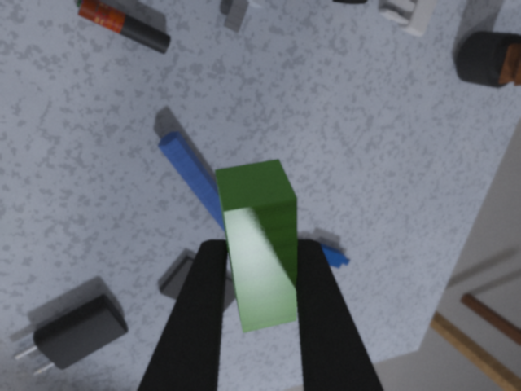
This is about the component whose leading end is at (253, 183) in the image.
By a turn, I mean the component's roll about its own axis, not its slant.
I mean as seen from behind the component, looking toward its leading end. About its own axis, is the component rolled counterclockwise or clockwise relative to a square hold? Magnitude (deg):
Clockwise, 12°
